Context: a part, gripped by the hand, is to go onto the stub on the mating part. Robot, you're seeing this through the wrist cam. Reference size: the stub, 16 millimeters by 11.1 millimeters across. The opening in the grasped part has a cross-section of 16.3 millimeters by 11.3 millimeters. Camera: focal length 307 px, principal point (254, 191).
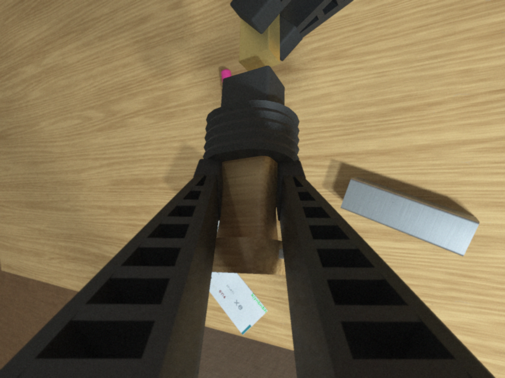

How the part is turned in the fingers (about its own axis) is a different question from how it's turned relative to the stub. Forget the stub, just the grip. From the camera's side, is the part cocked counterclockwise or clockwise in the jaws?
counterclockwise
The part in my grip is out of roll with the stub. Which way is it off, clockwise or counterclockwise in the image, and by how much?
Clockwise, by 4.4°.
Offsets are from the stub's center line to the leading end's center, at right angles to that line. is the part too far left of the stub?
yes
